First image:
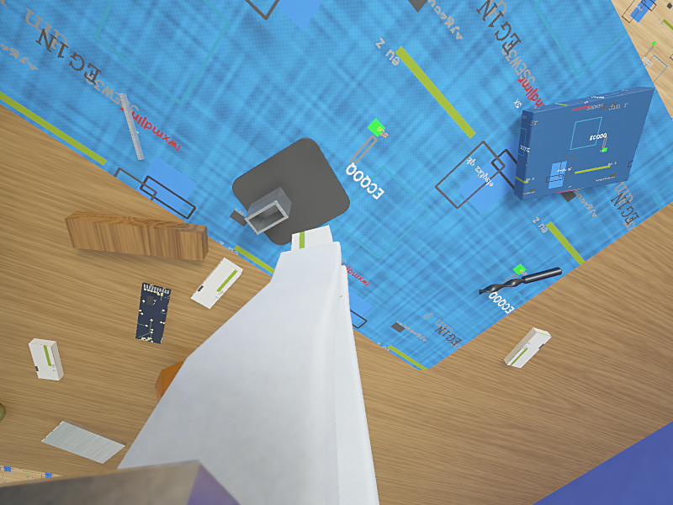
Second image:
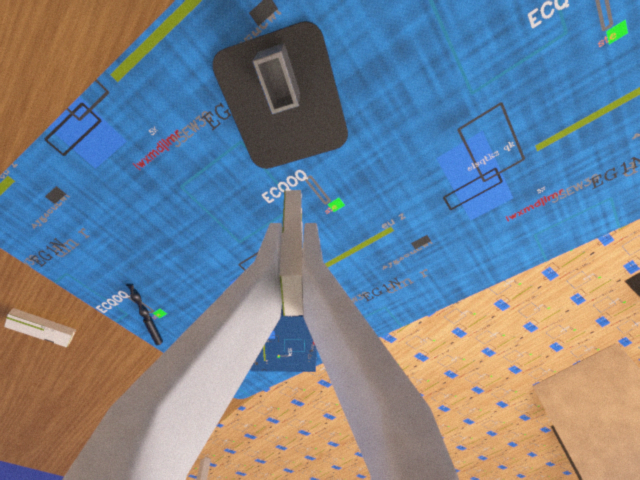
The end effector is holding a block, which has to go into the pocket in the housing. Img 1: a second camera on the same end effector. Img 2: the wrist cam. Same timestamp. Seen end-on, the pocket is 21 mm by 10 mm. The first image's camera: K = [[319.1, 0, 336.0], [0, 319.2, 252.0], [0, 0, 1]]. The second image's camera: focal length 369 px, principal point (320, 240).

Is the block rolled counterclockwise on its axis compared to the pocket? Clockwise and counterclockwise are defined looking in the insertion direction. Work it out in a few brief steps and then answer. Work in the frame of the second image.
Across its leading end, its midline runs from (285, 208) to (301, 208)
Matched to the pocket, that would run from (285, 210) to (301, 206)
So it's rolled about 17° clockwise
=> no

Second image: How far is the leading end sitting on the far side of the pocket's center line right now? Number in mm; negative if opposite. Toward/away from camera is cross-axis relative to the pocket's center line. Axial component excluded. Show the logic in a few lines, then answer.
The second image: leading end at (293, 208), pocket at (276, 84)
The first image: leading end at (312, 235), pocket at (266, 218)
Let g be the gap along the axis, d the offset away from the second image's camera, and s the offset to the right in the second image
s ≈ 15.0 mm
In the second image it looks 41.1 mm out along the axis: 0.24 g + 0.96 d - 0.16 s = 41.1
In the first image it looks 0.5 mm out along the axis: 0.44 g - 0.38 d - 0.81 s = 0.5
Solving: g = 55.8 mm, d = 31.4 mm
=> 31.4

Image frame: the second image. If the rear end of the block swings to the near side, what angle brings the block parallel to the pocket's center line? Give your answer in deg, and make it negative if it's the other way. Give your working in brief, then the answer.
If it were straight, the block would be seen about 31° from end-on
It's seen about 34° from end-on
Its rear end leans 34 - 31 = 3° to the far side, so its leading end points to the near side
=> 3
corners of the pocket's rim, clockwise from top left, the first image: (248, 220), (275, 204), (284, 216), (257, 231)
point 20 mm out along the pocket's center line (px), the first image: (261, 232)
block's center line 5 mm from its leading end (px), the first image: (312, 240)
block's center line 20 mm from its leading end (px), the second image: (293, 240)
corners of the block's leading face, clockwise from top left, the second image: (284, 189), (301, 189), (302, 226), (286, 226)
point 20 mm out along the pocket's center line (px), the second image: (272, 96)
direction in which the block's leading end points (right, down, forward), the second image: [-0.05, -0.62, 0.78]
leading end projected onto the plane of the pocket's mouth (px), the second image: (297, 153)
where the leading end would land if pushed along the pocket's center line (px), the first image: (314, 193)
